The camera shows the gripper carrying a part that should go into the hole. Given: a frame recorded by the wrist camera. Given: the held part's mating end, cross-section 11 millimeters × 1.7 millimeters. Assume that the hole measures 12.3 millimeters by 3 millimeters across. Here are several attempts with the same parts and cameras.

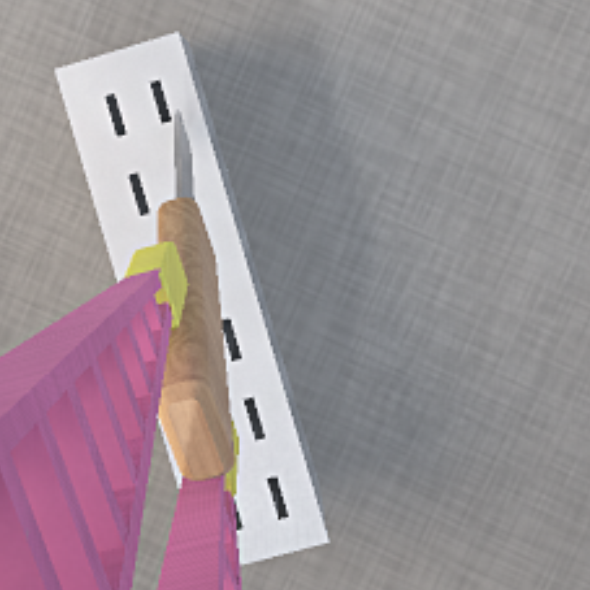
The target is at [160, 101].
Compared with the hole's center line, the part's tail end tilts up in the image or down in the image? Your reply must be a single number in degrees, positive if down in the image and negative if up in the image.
+20.9
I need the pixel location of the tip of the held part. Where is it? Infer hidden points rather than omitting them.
[182, 123]
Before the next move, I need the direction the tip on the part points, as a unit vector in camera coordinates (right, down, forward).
[-0.02, -0.38, 0.92]

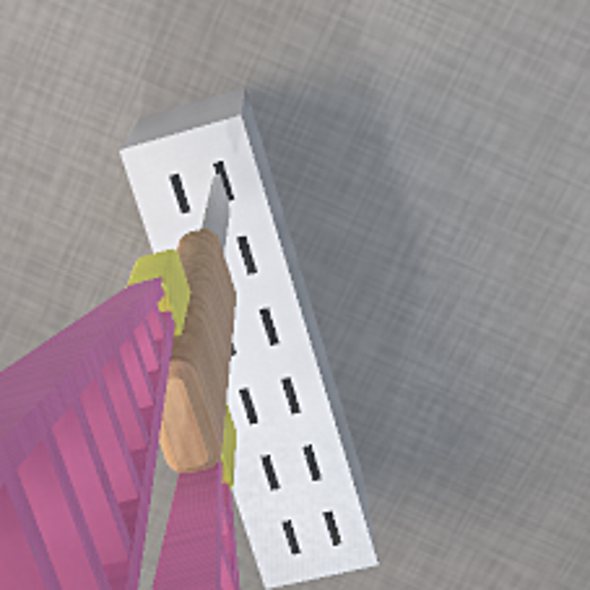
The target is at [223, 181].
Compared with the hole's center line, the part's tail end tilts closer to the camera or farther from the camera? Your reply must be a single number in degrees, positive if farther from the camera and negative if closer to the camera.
0.0
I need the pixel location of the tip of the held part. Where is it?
[222, 187]
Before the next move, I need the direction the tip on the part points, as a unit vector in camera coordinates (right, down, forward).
[0.08, -0.23, 0.97]

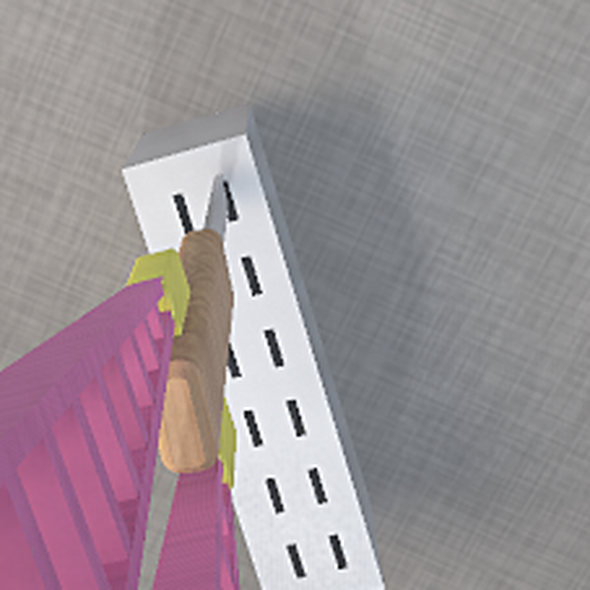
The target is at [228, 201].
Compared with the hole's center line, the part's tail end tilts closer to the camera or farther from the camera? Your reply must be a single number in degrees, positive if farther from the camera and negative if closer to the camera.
0.0
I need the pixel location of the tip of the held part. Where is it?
[222, 187]
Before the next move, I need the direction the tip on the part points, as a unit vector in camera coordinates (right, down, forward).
[0.08, -0.23, 0.97]

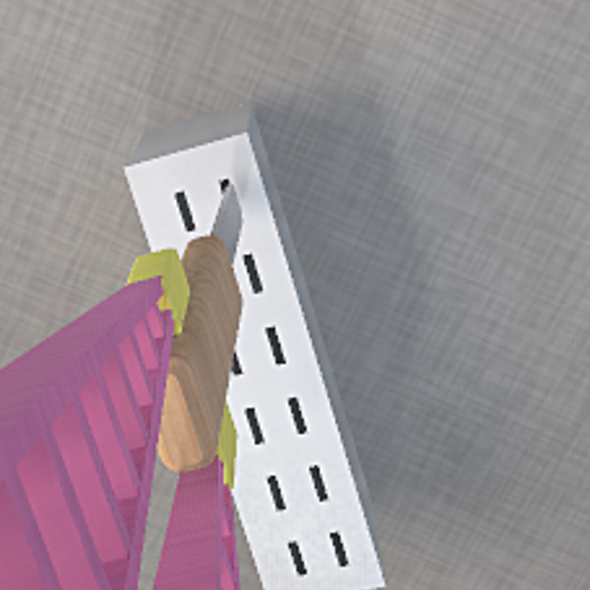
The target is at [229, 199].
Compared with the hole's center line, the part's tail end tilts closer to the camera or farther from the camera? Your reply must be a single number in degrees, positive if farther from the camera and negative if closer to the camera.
-1.2
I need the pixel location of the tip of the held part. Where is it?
[236, 198]
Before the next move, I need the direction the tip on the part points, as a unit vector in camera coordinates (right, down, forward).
[0.12, -0.21, 0.97]

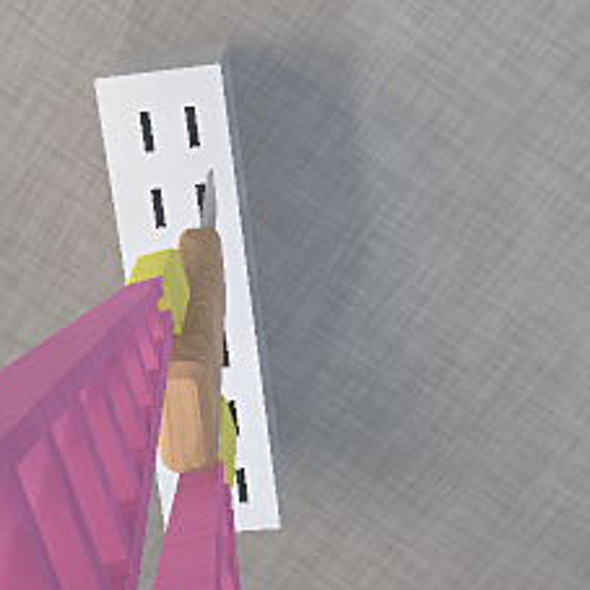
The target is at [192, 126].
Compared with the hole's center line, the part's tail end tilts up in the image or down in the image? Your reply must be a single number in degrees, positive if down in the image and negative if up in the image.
+0.4
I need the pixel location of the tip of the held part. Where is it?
[213, 184]
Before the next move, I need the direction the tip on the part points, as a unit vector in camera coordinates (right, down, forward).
[0.06, -0.24, 0.97]

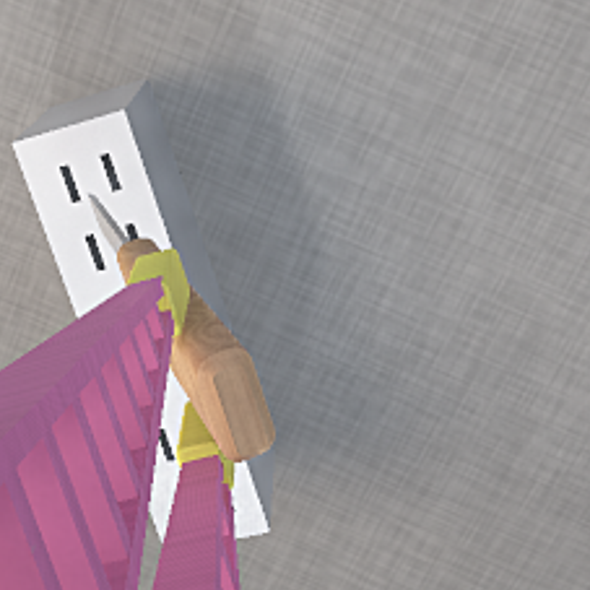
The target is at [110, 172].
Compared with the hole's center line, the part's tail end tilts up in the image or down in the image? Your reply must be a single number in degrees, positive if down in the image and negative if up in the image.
-5.1
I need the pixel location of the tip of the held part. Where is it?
[93, 207]
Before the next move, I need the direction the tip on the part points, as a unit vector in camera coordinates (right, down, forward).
[-0.25, -0.18, 0.95]

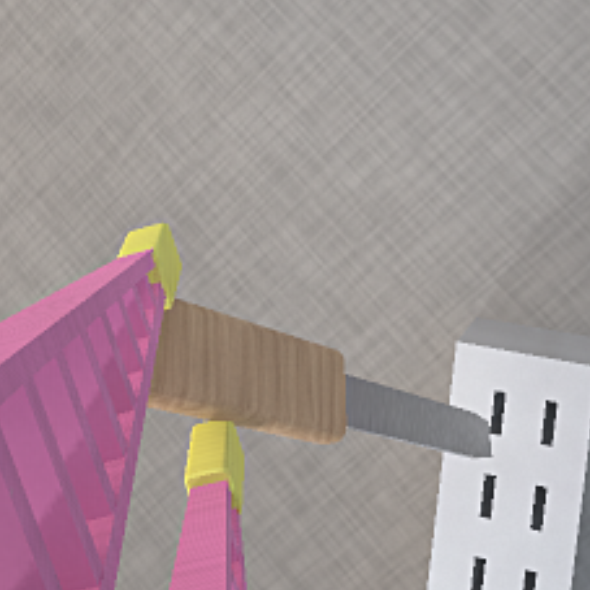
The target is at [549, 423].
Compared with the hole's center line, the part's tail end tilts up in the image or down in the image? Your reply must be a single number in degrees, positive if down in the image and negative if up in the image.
-18.2
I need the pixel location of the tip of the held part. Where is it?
[488, 439]
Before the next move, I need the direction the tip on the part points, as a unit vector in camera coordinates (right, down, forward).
[0.69, 0.32, 0.66]

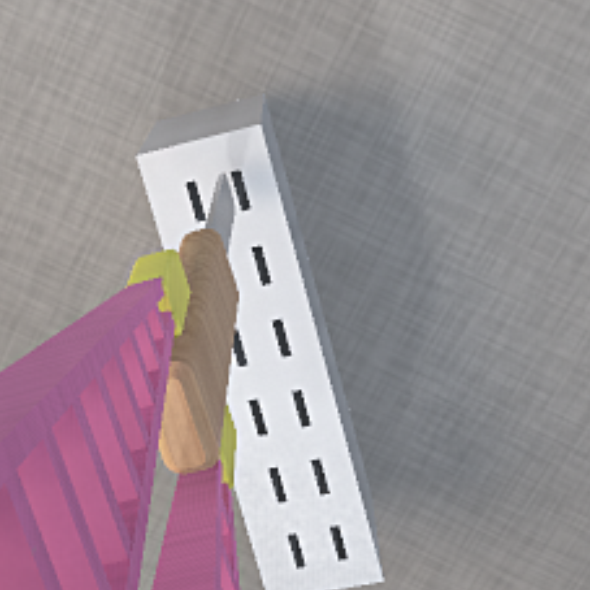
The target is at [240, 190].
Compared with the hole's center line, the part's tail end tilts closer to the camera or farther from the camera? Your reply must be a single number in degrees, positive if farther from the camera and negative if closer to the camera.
0.0
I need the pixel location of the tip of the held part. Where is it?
[228, 186]
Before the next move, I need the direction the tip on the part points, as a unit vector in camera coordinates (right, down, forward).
[0.10, -0.24, 0.97]
